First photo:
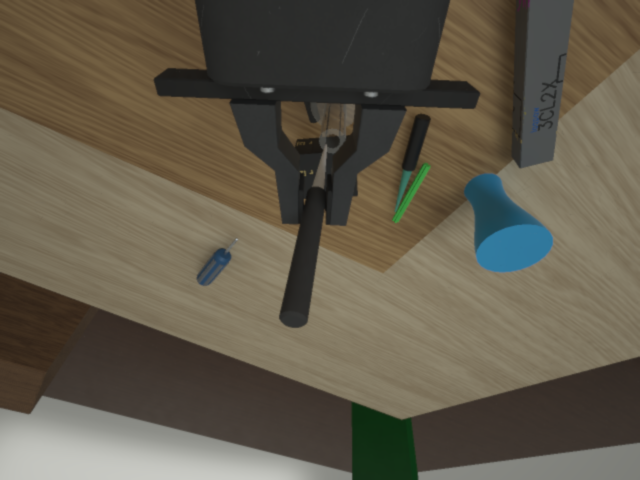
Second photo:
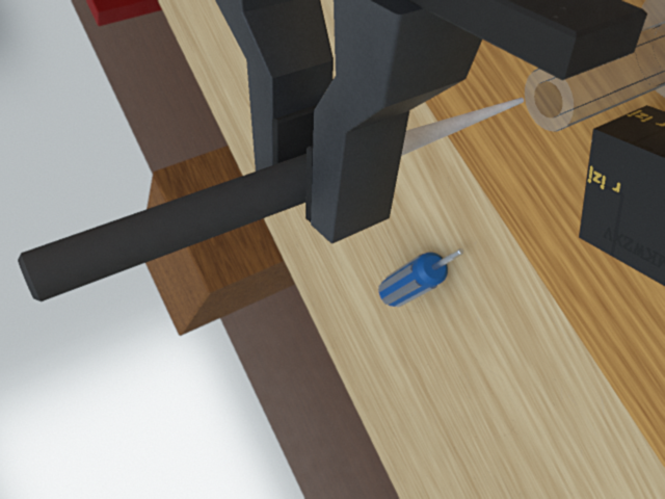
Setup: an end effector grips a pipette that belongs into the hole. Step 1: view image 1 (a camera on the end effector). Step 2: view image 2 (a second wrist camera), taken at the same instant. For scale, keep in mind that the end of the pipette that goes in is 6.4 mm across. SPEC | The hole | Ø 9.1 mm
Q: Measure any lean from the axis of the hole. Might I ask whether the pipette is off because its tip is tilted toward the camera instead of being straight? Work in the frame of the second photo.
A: Yes
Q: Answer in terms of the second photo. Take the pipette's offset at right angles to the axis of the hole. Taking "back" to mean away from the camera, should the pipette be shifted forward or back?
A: forward
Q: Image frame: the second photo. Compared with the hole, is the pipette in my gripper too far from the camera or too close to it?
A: It's too far from the camera.
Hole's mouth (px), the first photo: [332, 141]
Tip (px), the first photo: [326, 145]
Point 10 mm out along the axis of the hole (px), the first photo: [331, 149]
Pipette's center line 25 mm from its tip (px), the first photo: [321, 168]
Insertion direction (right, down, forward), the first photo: [0.07, -0.70, 0.71]
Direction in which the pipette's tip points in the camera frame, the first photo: [0.11, -0.70, 0.70]
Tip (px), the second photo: [521, 100]
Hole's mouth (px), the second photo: [548, 99]
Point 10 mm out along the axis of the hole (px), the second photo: [517, 112]
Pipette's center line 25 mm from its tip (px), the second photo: [437, 130]
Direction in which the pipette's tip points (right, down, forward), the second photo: [0.87, -0.35, 0.35]
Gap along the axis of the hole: 5 mm
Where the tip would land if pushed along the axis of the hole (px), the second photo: [537, 93]
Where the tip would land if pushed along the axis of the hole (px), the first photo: [326, 141]
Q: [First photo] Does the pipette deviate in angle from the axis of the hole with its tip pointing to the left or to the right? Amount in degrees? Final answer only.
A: Right, 2°
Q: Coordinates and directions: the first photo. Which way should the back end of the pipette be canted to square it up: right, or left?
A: It should be canted right.
